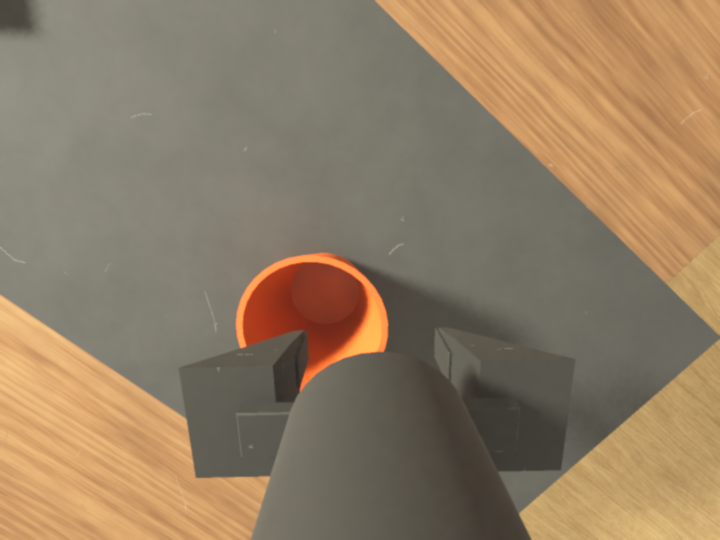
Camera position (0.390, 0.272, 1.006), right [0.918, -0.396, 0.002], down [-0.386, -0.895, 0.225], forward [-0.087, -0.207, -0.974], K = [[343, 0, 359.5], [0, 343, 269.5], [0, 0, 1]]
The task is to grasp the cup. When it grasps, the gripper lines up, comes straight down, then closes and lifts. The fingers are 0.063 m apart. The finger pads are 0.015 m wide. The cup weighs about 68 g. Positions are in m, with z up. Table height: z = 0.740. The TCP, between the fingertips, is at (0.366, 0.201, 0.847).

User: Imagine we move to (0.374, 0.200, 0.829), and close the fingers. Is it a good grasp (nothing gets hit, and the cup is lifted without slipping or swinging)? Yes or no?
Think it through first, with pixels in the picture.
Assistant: Open fingertips: (326, 326) and (440, 324)
Their height above the table: 0.089 m
Way in: clear.
Between the pads: nothing. They close 0.008 m short of it.
Answer: No
